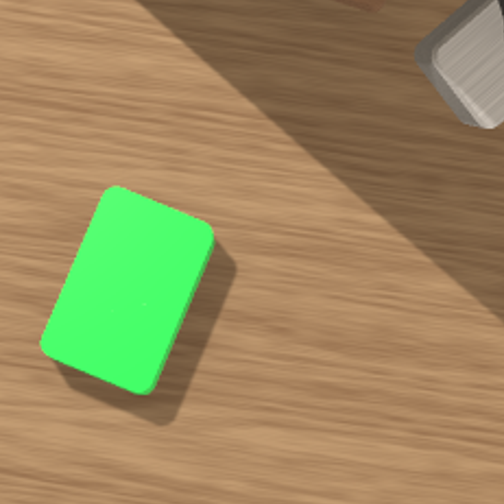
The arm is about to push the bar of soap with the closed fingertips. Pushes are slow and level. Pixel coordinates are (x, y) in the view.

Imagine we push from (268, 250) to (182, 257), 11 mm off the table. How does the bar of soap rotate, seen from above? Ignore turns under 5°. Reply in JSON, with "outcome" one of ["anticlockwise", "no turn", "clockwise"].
{"outcome": "anticlockwise"}
